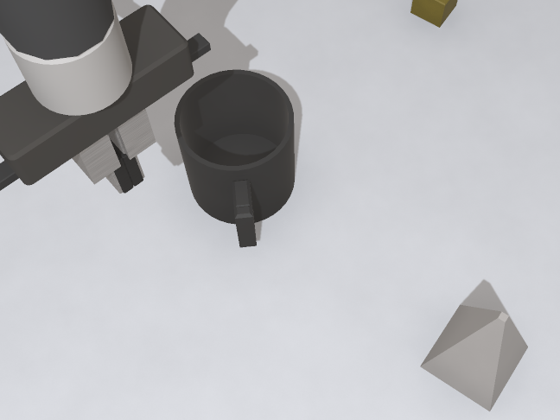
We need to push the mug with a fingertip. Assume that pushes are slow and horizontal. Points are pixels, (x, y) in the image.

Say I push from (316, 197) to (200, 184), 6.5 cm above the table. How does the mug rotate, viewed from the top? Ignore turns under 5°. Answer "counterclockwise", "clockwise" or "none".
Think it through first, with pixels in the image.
In the image, it goes mostly left.
The center of mass is at (239, 161). Projected to the push's height, it's at (236, 138).
The push's line passes below the center of mass.
Pushing left, below the center of mass, turns it clockwise.
Answer: clockwise
